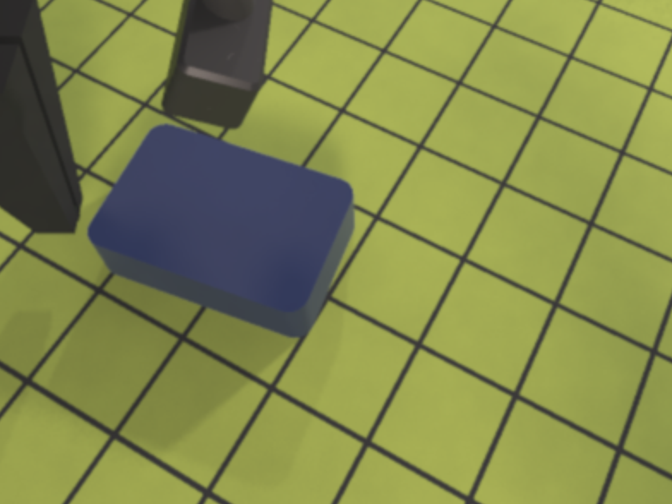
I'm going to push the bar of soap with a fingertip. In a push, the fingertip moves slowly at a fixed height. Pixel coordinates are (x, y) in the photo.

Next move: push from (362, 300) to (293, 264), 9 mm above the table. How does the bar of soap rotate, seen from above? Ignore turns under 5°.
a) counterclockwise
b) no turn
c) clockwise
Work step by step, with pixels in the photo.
In the photo, it goes mostly left.
The center of mass is at (227, 227). Projected to the push's height, it's at (229, 232).
The push's line passes through the center of mass.
Pushing left, through the center of mass, slides it with almost no turn.
Answer: b
